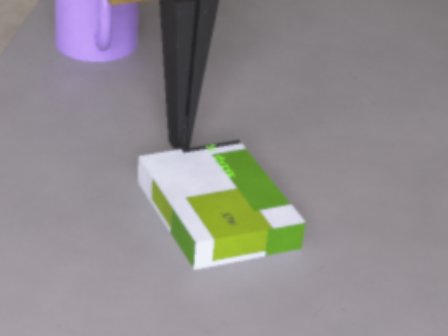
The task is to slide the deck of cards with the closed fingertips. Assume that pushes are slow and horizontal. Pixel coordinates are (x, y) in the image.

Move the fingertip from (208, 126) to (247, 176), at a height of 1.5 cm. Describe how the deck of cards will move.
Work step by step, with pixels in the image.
In the image, it goes mostly down.
The center of mass is at (217, 201). Projected to the push's height, it's at (218, 194).
The push's line passes right of the center of mass.
Pushing down, right of the center of mass, turns it clockwise.
Answer: It slides, and turns clockwise by about 20° (seen from above).
